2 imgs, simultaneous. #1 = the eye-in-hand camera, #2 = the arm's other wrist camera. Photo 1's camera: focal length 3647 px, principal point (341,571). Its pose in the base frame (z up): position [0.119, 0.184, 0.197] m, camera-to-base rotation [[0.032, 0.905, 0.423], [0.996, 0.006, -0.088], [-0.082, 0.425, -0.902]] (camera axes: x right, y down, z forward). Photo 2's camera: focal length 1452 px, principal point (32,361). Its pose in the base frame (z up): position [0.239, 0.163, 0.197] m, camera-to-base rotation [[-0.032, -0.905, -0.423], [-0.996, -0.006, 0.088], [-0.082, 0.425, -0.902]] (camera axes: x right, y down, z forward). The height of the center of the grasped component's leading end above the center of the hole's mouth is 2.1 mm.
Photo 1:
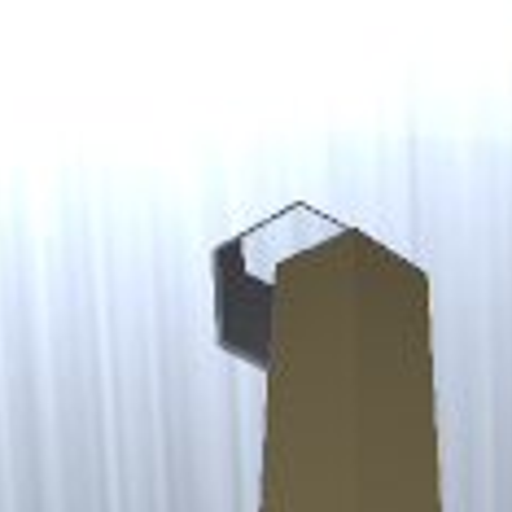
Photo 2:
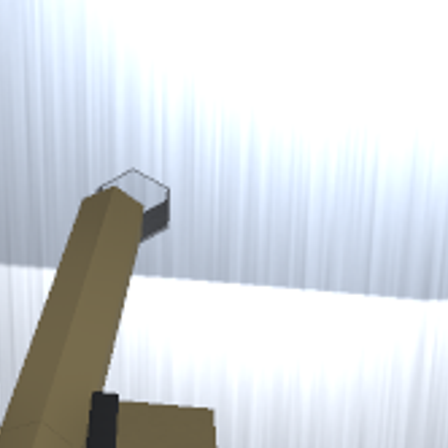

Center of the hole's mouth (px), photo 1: (303,298)
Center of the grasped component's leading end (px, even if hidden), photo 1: (348,306)
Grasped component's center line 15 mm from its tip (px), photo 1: (348,416)
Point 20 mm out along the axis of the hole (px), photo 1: (260,462)
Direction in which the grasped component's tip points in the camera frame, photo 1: [0.00, -0.39, 0.92]
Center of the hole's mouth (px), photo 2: (132,208)
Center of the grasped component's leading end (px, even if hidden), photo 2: (112,217)
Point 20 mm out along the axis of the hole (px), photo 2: (129,270)
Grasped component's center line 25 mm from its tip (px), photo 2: (85,307)
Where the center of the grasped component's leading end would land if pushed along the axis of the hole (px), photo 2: (112,211)
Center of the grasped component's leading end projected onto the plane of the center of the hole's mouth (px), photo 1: (351,291)
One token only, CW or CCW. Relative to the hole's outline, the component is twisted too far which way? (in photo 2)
CW
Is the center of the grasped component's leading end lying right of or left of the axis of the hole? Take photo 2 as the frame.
Left
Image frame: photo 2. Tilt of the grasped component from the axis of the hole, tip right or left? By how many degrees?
4° right
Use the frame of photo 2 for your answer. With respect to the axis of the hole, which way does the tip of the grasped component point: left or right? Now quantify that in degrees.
4° right
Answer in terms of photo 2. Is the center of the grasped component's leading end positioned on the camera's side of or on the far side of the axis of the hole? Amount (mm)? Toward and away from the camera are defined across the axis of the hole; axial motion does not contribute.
0.5 mm to the far side
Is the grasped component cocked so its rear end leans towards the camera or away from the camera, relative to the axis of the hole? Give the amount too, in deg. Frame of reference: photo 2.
3° away
